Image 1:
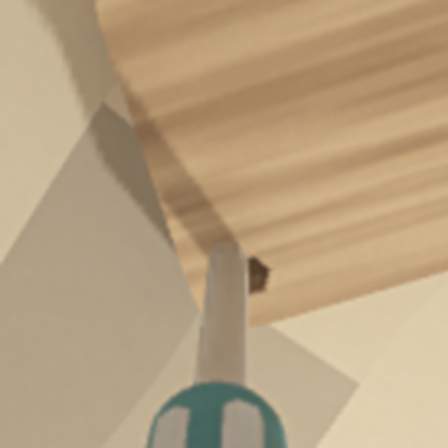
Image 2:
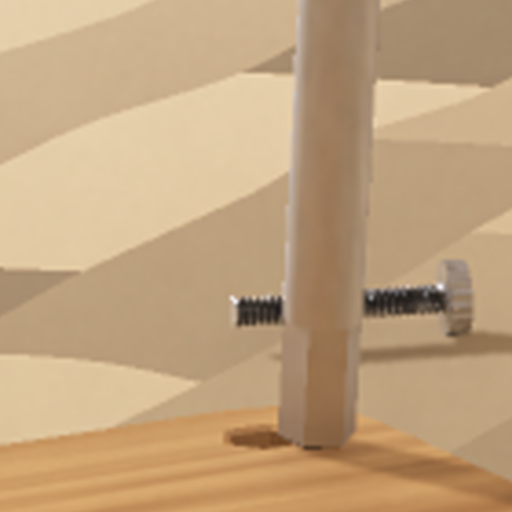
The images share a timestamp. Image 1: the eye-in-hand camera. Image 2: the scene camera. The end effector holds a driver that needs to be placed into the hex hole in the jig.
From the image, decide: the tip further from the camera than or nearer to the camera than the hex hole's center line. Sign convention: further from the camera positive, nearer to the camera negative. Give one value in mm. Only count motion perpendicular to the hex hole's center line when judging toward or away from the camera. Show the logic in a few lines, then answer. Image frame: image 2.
Image 2: tip at x=316, y=437, hex hole at x=266, y=436
Image 1: tip at x=228, y=258, hex hole at x=249, y=276
Let g be the gap along the axis, d the offset away from image 2's camera, and s the offset to the right in image 2
s ≈ 3.8 mm
In image 2 it looks -0.2 mm out along the axis: 0.96 g + 0.26 d = -0.2
In image 1 it looks -3.0 mm out along the axis: 0.37 g + 0.89 d - 0.26 s = -3.0
Solving: g = 0.5 mm, d = -2.4 mm
=> -2.4
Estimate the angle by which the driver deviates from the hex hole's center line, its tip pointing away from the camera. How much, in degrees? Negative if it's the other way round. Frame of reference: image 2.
8
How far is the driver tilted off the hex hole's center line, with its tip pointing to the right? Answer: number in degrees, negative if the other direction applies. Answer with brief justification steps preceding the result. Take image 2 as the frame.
Tip at x=316, y=437
30 mm back along its center line: x=335, y=65
If it were straight, that would be at x=310, y=51
The difference has a component of 24.9 px to the right
At about 13.5 px/mm, that's 24.9 / 13.5 = 1.8 mm
Its back end leans asin(1.8 / 30) = 3° that way, so its tip points to the left
=> -3
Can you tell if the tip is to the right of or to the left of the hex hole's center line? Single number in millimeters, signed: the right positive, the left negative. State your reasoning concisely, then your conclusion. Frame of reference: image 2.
Tip at x=316, y=437, hex hole at x=266, y=436
Gap along the axis ≈ 0.5 mm
Pushed straight in, it lands at x=316, y=443
Its miss has a component of 50.3 px to the right
Scale that way ≈ 13.13 px/mm
Offset = 50.3 / 13.13 = 3.8 mm
=> 3.8
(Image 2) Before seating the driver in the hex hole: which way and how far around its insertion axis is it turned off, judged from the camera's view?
clockwise 18°
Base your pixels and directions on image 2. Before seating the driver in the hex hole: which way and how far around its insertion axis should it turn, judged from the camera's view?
counterclockwise 18°
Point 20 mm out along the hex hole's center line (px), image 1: x=254, y=328
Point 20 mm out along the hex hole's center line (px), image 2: x=261, y=182
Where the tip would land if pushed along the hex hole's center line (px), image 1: x=228, y=257
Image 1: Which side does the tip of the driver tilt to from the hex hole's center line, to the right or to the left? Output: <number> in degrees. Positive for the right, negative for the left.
1
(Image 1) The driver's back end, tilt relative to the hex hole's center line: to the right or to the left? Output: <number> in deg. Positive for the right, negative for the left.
-1
